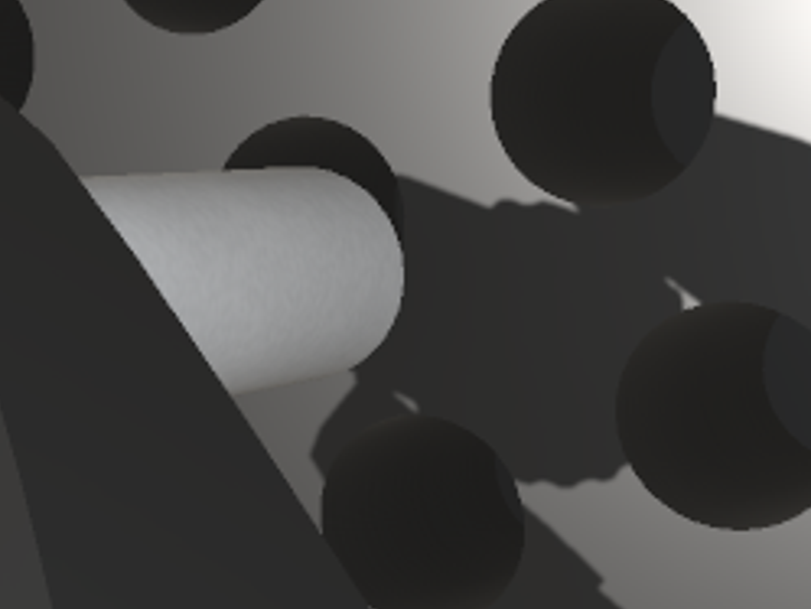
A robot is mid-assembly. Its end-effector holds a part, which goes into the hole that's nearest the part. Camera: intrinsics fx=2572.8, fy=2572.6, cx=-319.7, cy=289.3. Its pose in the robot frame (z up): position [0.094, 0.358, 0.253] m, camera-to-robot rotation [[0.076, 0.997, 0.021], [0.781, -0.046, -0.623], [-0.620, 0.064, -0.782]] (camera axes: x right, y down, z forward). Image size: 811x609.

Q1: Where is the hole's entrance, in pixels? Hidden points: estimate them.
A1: [304, 220]
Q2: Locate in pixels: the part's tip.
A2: [307, 272]
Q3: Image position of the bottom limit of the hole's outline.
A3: [317, 323]
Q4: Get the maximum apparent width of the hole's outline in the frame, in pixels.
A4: 208
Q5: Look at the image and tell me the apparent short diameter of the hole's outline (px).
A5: 193
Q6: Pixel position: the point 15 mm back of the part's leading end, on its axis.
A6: [214, 284]
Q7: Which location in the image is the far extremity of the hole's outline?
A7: [210, 232]
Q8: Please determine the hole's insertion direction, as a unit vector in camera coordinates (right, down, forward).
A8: [0.62, -0.06, 0.78]
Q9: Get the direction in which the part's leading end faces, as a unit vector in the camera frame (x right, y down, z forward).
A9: [0.62, -0.06, 0.78]
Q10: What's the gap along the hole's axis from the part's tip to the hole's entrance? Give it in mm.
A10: 9.4 mm
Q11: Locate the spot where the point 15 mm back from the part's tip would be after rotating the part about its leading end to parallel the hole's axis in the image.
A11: [214, 285]
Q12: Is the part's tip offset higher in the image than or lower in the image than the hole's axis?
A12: Lower
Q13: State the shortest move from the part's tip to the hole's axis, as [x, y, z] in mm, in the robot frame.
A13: [-3.7, -4.3, 0.0]
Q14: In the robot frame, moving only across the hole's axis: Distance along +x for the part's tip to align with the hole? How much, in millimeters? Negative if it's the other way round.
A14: -3.7
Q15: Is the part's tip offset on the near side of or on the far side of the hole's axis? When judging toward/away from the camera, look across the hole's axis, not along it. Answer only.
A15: Near side
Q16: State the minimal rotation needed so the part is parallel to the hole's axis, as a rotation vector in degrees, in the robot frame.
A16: [0, 0, 0]
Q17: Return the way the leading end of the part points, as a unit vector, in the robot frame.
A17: [0.01, 0.00, -1.00]
